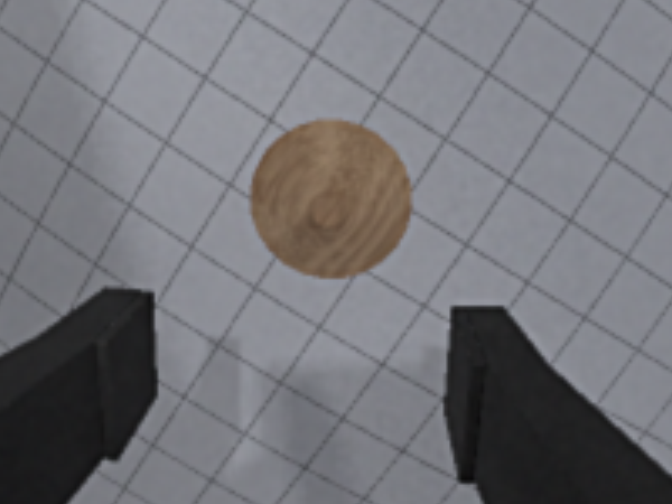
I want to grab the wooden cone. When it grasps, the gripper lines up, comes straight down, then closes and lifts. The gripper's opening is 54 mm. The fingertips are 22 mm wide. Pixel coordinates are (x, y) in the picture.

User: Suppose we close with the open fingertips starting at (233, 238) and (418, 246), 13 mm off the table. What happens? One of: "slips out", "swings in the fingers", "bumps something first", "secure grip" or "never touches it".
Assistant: slips out
